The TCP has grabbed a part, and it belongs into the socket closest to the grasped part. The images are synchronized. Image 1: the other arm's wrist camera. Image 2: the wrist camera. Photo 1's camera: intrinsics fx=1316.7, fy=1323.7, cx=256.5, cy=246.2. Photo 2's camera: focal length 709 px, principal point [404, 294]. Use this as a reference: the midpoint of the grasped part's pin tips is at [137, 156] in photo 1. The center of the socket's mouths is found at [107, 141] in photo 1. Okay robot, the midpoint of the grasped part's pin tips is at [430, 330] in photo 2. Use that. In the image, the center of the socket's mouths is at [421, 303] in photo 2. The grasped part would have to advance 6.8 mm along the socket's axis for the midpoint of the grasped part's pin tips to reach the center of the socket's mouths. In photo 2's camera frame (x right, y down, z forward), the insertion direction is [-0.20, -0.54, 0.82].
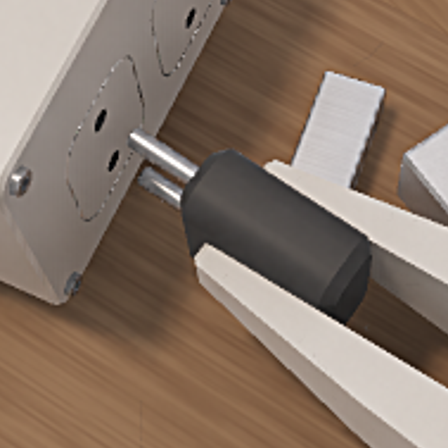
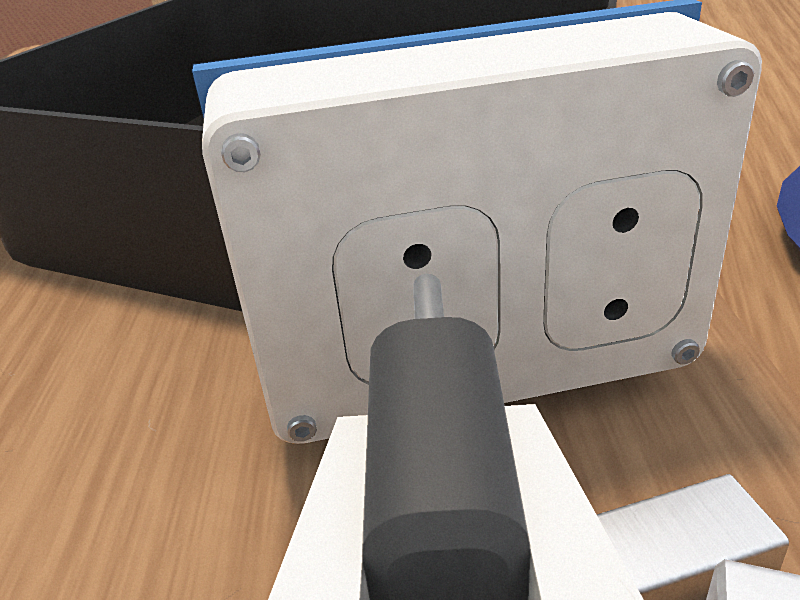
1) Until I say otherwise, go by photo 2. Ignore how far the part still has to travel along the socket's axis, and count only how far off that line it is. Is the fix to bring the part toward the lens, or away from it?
Toward the lens, 1 mm.

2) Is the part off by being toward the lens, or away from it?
Away from the lens, 1 mm.

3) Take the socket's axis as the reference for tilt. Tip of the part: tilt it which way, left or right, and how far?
11° to the left
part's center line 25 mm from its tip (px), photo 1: [237, 222]
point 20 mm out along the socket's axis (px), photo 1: [195, 178]
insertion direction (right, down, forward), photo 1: [-0.91, -0.38, 0.18]
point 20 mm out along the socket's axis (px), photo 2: [449, 375]
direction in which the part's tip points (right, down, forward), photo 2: [-0.01, -0.57, 0.82]
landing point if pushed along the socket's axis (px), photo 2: [421, 308]
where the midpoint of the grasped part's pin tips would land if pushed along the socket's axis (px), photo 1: [108, 143]
